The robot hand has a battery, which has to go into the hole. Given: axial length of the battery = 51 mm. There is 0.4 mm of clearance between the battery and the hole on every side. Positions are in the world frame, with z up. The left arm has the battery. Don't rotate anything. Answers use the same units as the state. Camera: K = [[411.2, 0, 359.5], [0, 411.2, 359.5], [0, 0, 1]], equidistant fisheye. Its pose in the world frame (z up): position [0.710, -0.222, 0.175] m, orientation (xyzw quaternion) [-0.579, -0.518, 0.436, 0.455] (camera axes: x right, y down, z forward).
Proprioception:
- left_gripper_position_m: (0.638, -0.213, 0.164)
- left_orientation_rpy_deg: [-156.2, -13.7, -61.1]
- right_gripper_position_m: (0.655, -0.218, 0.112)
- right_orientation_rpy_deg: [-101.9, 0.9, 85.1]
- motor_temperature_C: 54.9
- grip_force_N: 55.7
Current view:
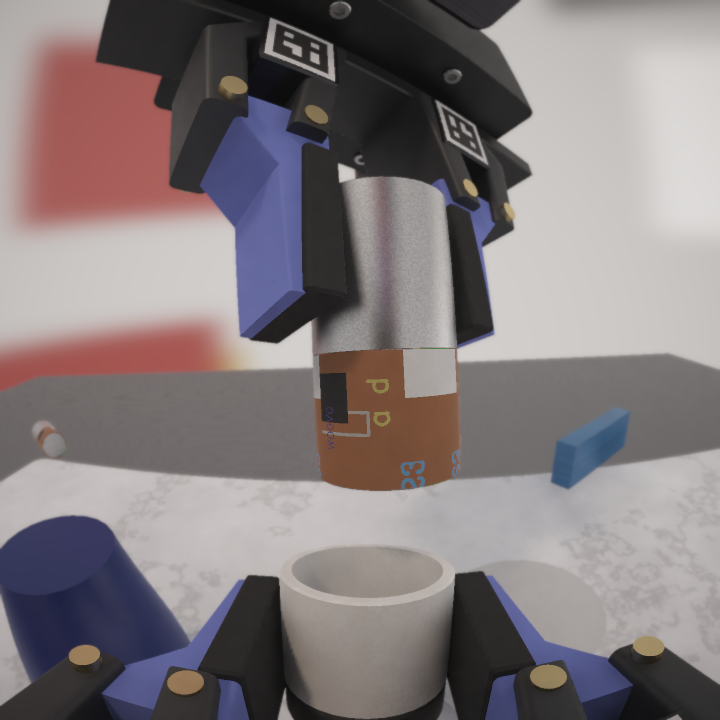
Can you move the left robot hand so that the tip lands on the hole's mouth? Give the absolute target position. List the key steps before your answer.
Now at (0.638, -0.213, 0.164)
Move by (0.010, -0.005, -0.014)
x: 0.638 + 0.010 = 0.648
y: -0.213 - 0.005 = -0.218
z: 0.164 - 0.014 = 0.150
Final answer: (0.648, -0.218, 0.150)
